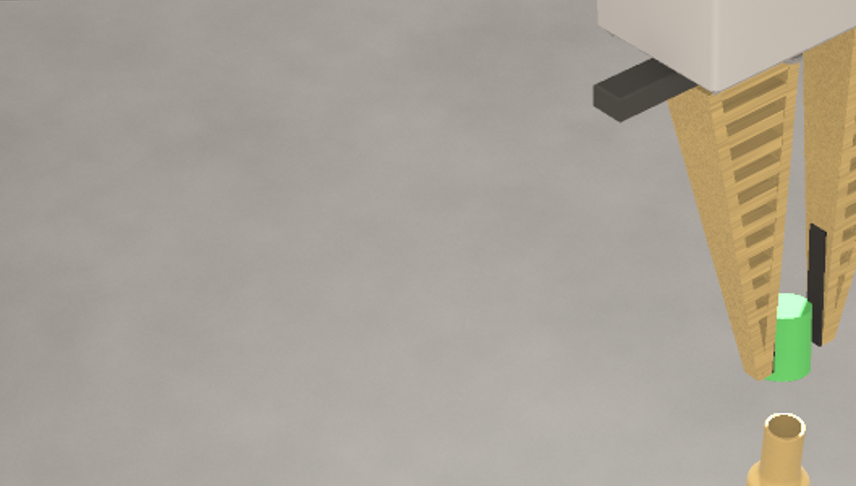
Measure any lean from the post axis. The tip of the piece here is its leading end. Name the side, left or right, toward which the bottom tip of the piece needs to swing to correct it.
left

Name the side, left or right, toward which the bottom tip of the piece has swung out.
right

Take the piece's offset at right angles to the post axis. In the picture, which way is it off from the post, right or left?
left

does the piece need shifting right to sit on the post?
yes

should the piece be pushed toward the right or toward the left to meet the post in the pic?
toward the right

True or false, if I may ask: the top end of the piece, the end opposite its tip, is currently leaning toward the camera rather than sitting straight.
False

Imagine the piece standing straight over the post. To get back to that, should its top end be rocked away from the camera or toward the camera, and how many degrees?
Toward the camera, 15 degrees.
